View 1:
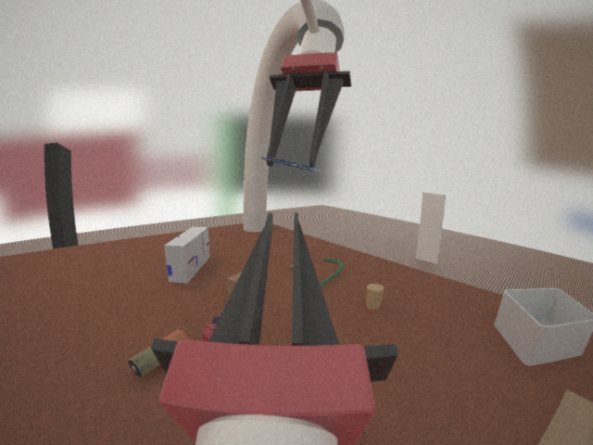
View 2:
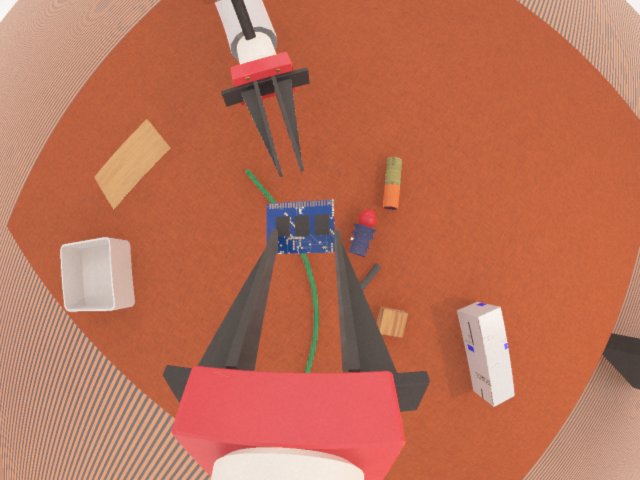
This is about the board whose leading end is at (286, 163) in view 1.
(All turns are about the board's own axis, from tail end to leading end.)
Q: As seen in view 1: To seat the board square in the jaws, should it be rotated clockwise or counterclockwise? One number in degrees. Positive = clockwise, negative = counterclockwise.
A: -12
